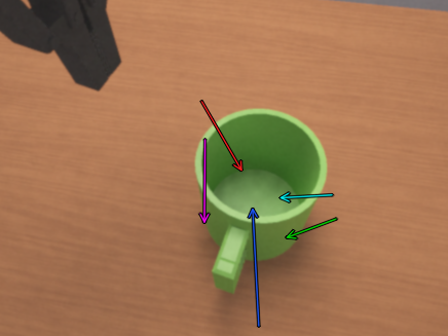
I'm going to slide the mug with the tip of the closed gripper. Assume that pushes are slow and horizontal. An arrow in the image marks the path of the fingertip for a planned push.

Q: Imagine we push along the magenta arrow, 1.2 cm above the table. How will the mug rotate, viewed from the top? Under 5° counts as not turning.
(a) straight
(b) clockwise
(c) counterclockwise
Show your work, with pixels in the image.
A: The push goes from (205, 139) to (204, 222).
In the image, it goes mostly down.
The center of mass is at (253, 201). Projected to the push's height, it's at (252, 212).
The push's line passes left of the center of mass.
Pushing down, left of the center of mass, turns it counterclockwise.
Answer: c
